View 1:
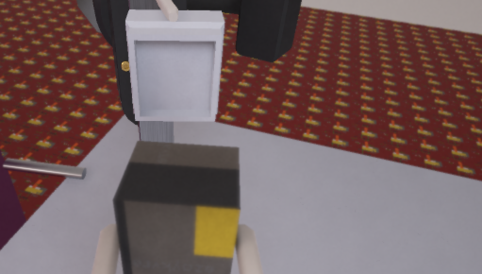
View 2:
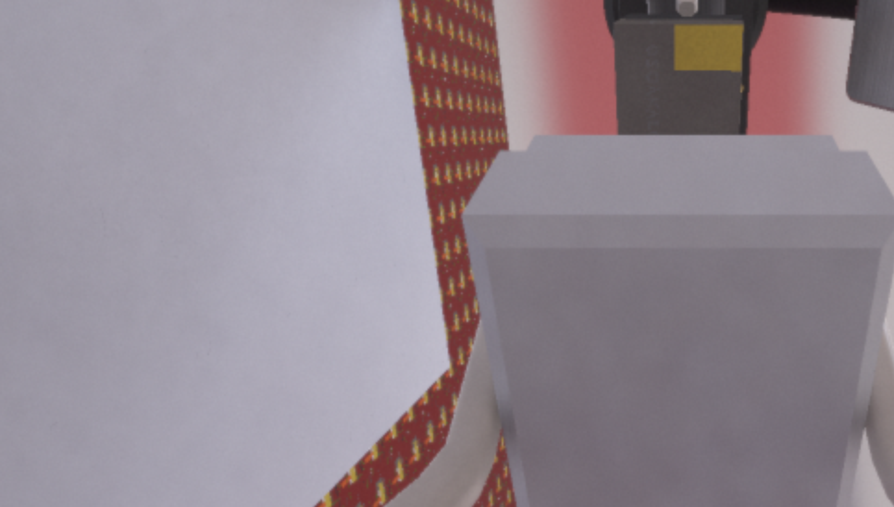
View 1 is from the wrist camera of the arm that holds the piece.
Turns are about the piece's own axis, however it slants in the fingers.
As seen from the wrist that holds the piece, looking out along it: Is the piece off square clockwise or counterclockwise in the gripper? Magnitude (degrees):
0.2° clockwise
